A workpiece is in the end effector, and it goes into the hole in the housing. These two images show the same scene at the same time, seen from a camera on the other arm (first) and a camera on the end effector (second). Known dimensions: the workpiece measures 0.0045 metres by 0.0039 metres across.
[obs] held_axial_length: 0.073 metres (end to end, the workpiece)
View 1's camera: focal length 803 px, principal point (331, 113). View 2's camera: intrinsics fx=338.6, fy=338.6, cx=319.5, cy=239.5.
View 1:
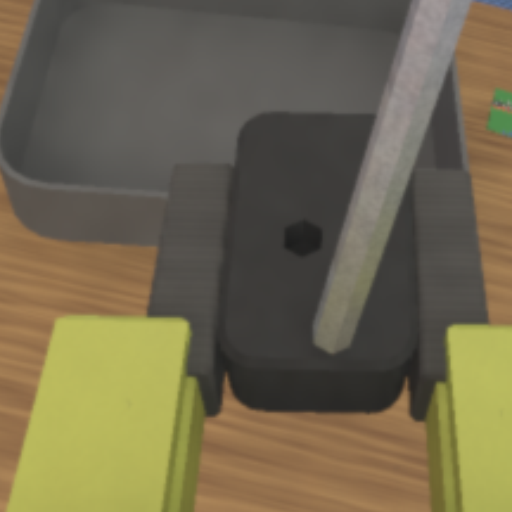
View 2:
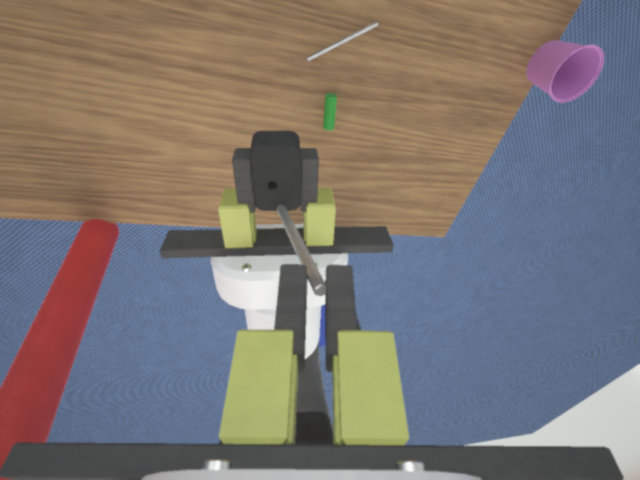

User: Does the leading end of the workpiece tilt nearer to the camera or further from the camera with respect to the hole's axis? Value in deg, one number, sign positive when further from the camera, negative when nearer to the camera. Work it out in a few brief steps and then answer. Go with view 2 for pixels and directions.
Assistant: Leading end at (280, 208)
50 mm back along its center line: (303, 255)
If it were straight, that would be at (279, 287)
The difference has a component of 27.4 px nearer to the camera
At about 1.87 px/mm, that's 27.4 / 1.87 = 14.7 mm
Its back end leans asin(14.7 / 50) = 17° that way, so its leading end points further from the camera
Final answer: 17
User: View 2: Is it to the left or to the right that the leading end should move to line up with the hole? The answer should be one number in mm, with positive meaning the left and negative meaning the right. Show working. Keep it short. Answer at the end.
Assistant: Leading end at (280, 208), hole at (272, 185)
Gap along the axis ≈ 0.9 mm
Pushed straight in, it lands at (280, 207)
Its miss has a component of 9.1 px to the right
Scale that way ≈ 2.12 px/mm
Offset = 9.1 / 2.12 = 4.3 mm
Final answer: 4.3
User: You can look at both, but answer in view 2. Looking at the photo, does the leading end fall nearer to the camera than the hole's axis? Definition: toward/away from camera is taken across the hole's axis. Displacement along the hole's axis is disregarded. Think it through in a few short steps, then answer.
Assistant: View 2: leading end at (280, 208), hole at (272, 185)
View 1: leading end at (330, 338), hole at (303, 238)
Let g be the gap along the axis, d the offset away from view 2's camera, and s the offset to the right in view 2
s ≈ 4.3 mm
In view 2 it looks 10.7 mm out along the axis: 0.54 g + 0.84 d - 0.02 s = 10.7
In view 1 it looks -10.7 mm out along the axis: 0.47 g - 0.87 d - 0.1 s = -10.7
Solving: g = 0.9 mm, d = 12.3 mm
Final answer: No
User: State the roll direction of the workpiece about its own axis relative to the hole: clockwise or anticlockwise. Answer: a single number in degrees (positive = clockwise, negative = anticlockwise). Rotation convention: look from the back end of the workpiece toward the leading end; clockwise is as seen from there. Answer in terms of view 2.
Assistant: -2
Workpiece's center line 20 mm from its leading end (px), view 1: (374, 203)
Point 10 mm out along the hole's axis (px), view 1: (302, 193)
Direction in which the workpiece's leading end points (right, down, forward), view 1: [-0.21, 0.79, 0.58]
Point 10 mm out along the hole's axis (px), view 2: (271, 197)
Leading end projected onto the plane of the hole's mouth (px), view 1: (330, 341)
